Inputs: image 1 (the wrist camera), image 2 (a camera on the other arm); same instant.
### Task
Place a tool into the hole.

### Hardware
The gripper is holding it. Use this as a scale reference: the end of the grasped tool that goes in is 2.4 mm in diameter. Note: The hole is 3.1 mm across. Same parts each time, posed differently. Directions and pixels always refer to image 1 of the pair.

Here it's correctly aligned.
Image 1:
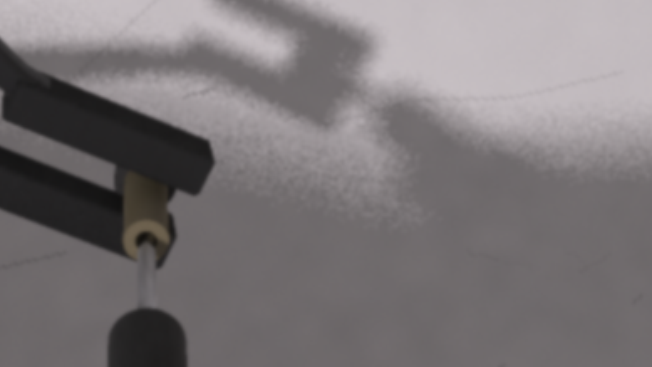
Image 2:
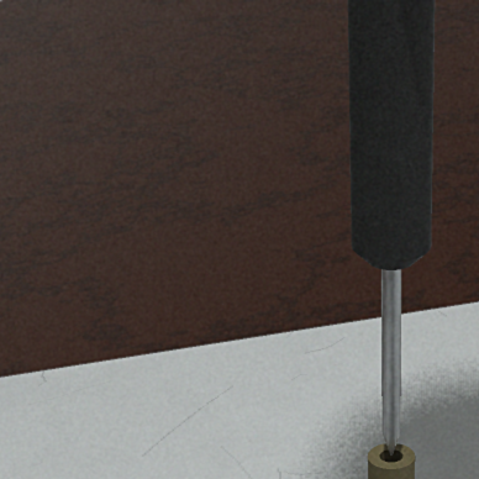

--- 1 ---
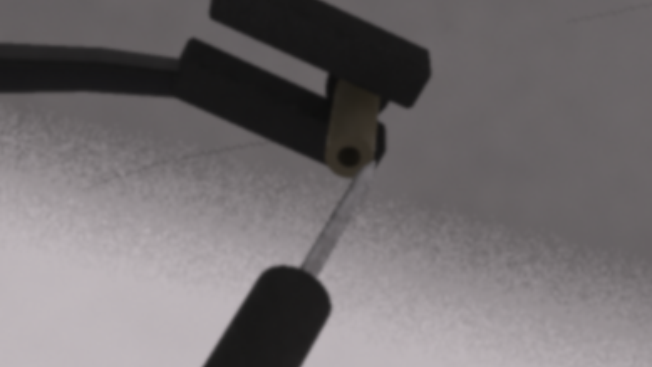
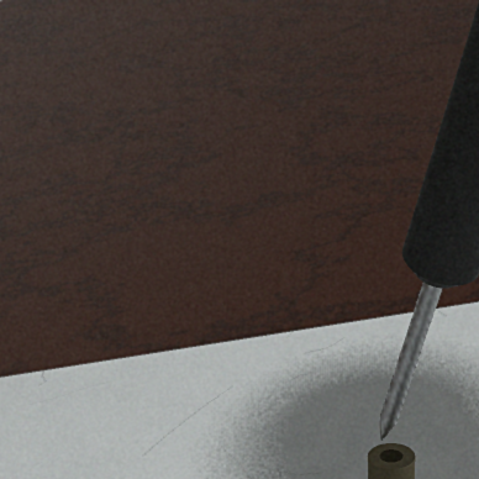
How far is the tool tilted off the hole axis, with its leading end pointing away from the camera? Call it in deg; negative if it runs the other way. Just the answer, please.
-9
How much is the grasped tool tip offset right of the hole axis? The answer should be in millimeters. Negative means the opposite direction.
3.3
